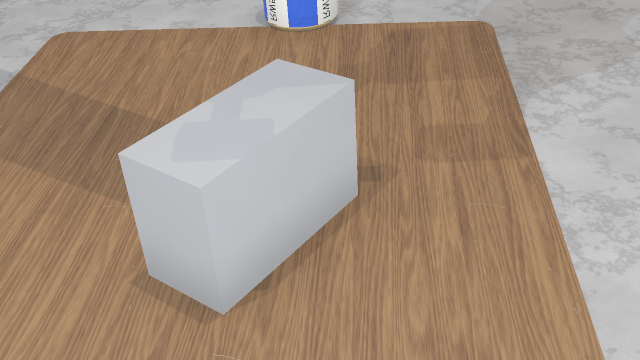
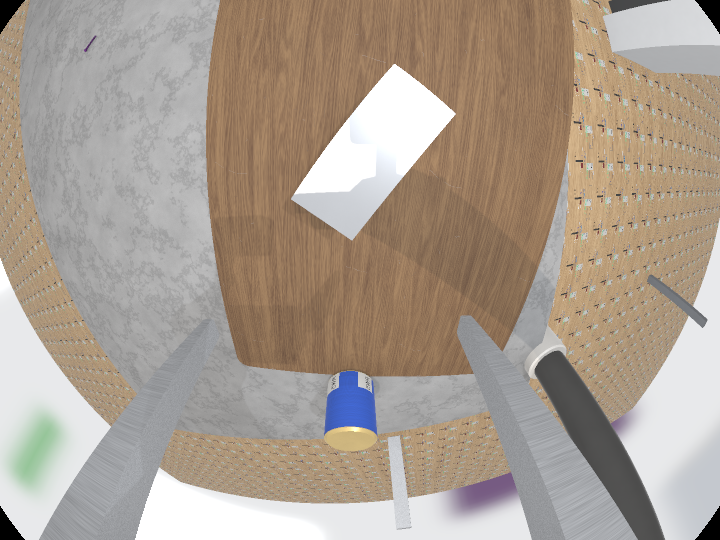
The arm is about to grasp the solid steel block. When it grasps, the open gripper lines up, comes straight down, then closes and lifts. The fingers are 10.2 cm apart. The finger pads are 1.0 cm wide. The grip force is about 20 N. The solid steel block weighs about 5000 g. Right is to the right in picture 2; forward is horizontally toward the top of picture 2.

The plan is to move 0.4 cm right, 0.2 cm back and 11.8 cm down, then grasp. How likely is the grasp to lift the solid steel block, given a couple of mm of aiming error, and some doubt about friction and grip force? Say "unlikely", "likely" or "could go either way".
unlikely

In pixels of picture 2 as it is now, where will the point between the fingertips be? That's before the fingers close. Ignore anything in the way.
[348, 233]

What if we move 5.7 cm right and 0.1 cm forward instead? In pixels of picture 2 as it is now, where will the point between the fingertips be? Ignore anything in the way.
[471, 322]

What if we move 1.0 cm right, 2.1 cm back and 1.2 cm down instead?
[357, 347]

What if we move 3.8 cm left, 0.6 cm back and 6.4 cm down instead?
[279, 270]

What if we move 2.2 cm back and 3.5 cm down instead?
[339, 319]

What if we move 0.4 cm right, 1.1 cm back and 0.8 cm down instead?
[344, 336]

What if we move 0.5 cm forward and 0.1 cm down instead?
[332, 316]

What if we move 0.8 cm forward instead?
[331, 313]

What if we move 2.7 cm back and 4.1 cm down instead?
[340, 320]
